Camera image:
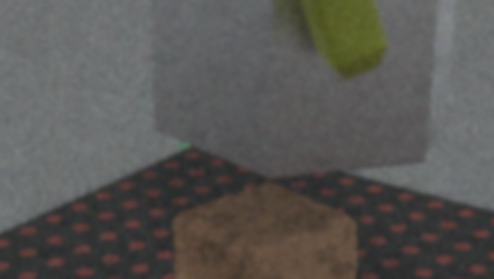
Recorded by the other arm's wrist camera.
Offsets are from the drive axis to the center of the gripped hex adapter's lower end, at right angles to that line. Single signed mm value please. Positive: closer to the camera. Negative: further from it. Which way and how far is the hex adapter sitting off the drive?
-3.9
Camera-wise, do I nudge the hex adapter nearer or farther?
nearer
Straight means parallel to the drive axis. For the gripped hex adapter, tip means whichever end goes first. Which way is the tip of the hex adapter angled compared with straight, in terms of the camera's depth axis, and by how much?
Away from the camera, 3°
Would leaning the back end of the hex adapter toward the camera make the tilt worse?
Yes
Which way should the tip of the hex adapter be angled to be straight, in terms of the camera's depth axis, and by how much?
Toward the camera, 3°
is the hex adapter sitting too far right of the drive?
yes
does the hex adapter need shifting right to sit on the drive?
no
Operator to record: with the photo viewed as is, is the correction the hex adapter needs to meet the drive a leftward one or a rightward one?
Leftward
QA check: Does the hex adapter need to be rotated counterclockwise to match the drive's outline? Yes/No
Yes
